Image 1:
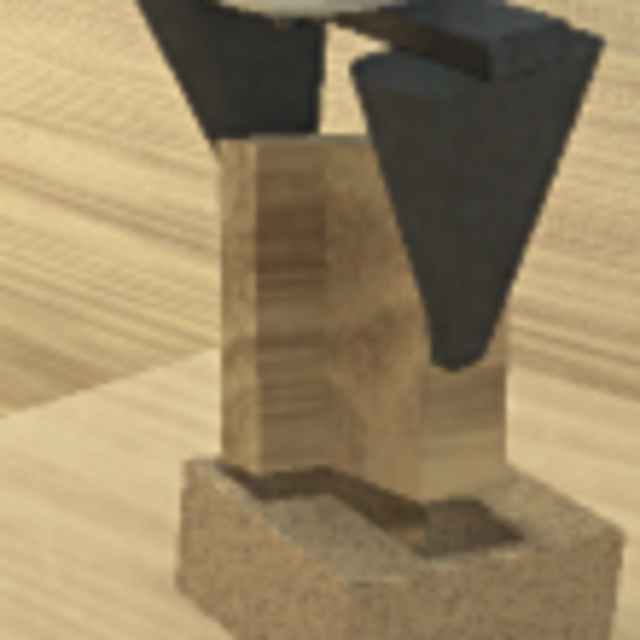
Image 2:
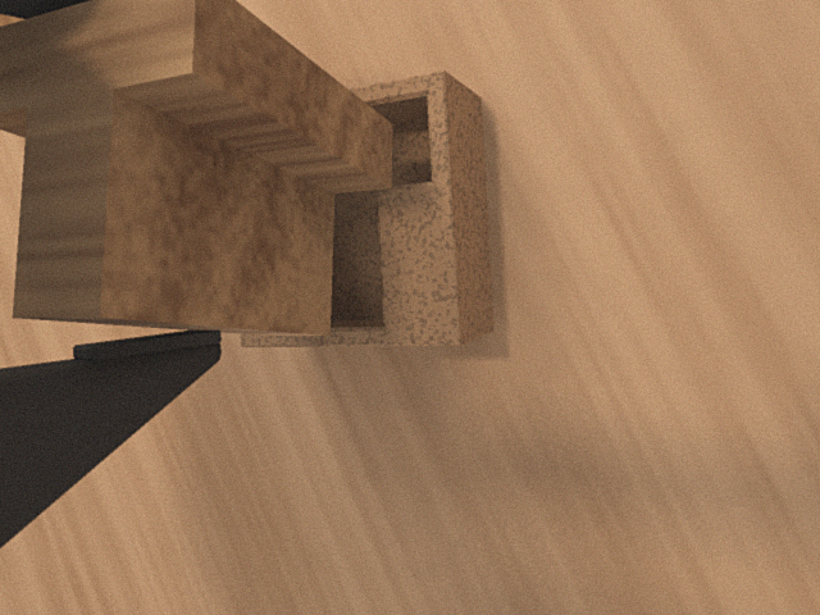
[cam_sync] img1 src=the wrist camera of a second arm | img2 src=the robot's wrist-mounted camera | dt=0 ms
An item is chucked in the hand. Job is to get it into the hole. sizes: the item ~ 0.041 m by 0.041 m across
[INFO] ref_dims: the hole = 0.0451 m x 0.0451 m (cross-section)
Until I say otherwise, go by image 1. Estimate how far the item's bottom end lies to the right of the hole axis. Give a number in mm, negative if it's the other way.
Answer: -1.8
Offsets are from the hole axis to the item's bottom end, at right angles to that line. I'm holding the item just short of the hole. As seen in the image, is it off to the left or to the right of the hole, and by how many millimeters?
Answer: To the left, 1.8 mm
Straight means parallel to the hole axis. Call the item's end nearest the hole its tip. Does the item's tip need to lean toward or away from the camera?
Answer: It needs to lean away from the camera.
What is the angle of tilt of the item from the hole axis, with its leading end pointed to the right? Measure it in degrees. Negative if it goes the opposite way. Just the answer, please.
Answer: +6
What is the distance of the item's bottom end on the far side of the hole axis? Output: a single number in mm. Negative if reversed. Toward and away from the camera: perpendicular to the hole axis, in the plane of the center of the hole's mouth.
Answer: -4.6
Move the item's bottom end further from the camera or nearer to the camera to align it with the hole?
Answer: further
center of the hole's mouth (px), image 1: (401, 495)
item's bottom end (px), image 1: (393, 468)
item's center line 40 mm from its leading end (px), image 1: (392, 227)
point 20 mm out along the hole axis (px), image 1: (412, 383)
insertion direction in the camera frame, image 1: [-0.08, 0.99, 0.06]
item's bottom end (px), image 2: (299, 235)
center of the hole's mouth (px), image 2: (332, 221)
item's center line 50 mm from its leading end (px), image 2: (89, 166)
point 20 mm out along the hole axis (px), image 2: (277, 216)
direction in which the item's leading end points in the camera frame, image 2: [0.41, 0.08, 0.91]
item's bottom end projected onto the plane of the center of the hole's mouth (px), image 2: (316, 235)
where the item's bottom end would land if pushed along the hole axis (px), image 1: (389, 505)
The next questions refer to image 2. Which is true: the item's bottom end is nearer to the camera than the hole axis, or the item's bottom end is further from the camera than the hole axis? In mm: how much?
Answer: further, 3.7 mm
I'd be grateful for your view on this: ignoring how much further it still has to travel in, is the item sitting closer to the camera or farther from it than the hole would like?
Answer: farther
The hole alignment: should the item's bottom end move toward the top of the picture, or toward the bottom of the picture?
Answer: up
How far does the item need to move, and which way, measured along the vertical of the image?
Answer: 3.3 mm toward the top
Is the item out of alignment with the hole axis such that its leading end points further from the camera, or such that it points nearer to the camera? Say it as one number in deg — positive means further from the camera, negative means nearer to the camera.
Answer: -2
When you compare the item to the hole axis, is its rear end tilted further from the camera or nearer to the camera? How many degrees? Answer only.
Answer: further, 2°
